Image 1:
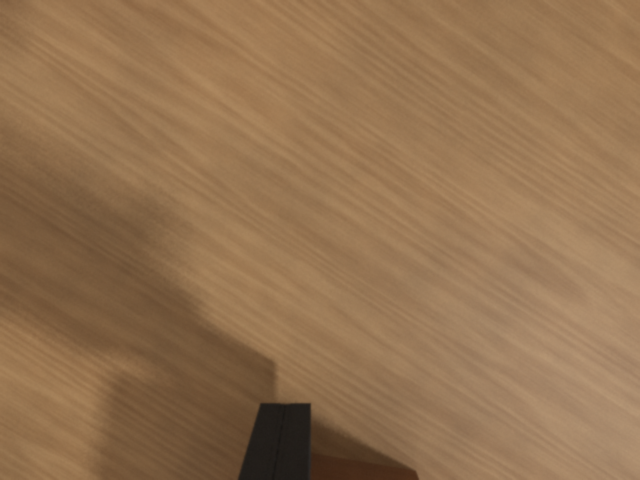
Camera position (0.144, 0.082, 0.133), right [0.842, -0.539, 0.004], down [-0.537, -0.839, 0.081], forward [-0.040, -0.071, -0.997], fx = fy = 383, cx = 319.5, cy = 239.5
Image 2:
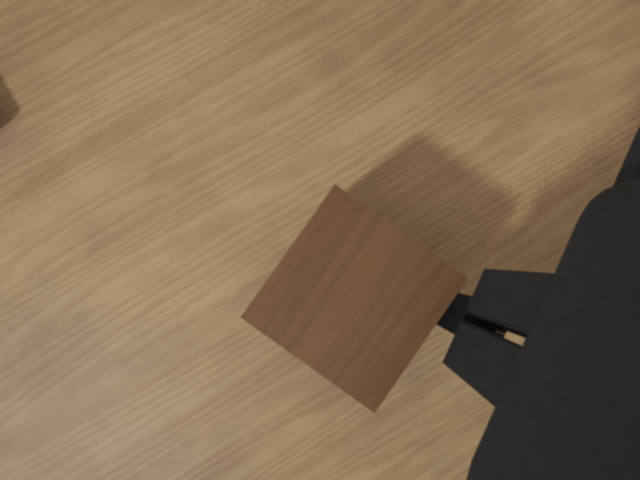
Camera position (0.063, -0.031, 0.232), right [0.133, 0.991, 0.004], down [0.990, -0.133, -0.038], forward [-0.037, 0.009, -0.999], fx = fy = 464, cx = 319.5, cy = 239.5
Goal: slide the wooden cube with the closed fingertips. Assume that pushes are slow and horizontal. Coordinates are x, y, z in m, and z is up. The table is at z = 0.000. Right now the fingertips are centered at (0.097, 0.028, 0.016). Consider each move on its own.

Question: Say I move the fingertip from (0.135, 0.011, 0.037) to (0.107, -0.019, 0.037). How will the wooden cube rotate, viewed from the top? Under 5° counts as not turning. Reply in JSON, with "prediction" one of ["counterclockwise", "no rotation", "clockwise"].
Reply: {"prediction": "clockwise"}

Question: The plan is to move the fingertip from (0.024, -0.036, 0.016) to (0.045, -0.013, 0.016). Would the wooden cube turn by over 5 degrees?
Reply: Yes
